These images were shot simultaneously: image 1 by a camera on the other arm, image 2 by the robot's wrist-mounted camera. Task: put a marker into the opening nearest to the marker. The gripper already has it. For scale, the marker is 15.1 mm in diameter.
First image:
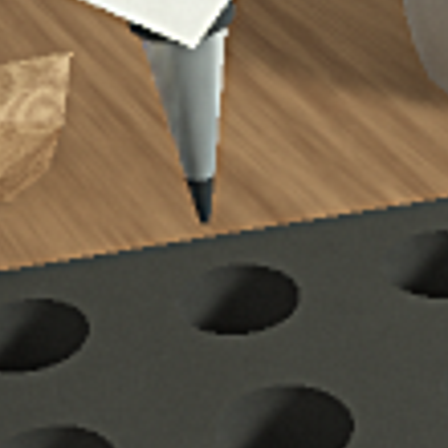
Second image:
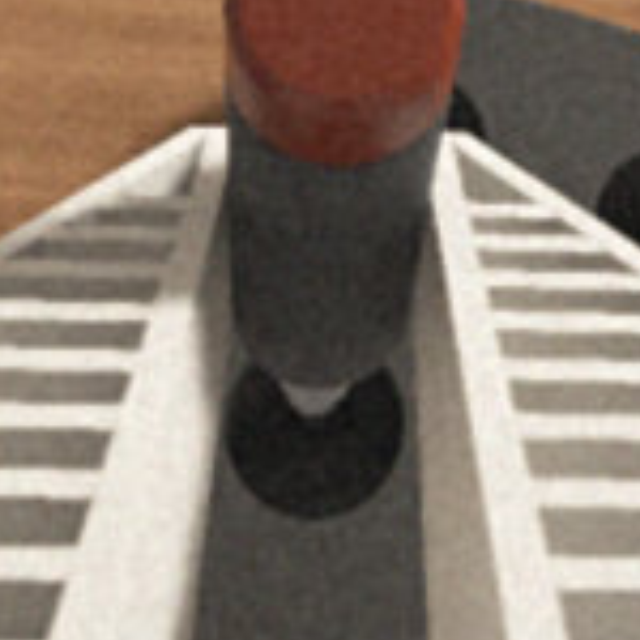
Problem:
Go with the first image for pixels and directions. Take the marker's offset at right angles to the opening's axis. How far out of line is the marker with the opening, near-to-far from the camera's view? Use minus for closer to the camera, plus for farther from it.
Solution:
-1.5 mm

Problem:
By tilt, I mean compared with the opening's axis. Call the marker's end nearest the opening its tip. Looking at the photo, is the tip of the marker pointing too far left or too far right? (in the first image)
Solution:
It's pointing too far right.

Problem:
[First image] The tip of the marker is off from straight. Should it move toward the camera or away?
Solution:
toward

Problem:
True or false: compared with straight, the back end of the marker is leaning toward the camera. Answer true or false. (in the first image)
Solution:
true

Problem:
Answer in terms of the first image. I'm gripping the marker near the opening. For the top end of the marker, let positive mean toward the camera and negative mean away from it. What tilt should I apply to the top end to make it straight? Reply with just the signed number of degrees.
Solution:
-2

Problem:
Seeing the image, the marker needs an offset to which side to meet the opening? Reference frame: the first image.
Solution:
The right

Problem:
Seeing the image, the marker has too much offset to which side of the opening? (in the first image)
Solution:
The left
